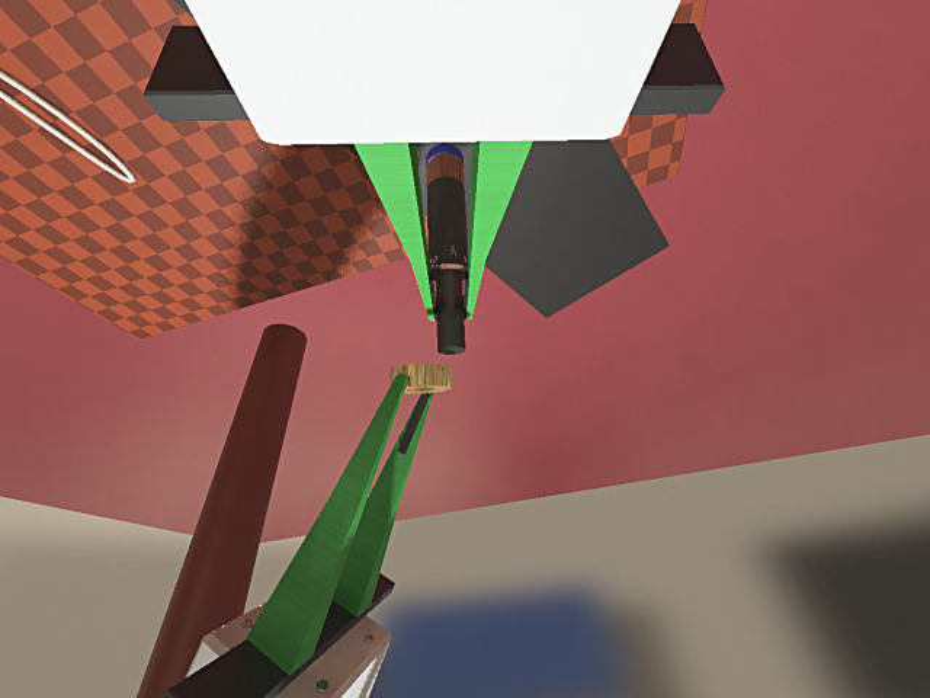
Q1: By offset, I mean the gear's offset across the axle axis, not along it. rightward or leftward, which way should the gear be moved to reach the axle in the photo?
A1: rightward

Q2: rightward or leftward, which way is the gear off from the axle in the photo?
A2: leftward

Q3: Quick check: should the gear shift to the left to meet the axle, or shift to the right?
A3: It should shift to the right.

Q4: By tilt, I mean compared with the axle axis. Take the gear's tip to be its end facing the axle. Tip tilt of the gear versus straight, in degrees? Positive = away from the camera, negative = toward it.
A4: -3°

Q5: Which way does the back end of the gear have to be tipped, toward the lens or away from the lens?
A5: Toward the lens

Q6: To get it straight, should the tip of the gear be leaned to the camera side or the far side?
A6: Lean it 3° to the far side.
